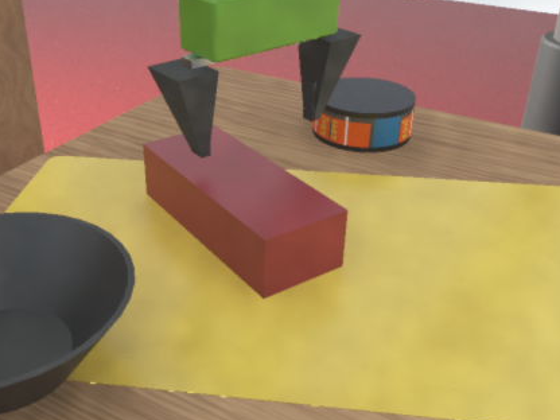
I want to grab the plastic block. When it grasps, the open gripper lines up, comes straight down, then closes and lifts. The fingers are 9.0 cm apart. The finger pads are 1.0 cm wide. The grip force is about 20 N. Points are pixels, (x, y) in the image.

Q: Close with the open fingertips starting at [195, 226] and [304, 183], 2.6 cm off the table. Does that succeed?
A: Yes
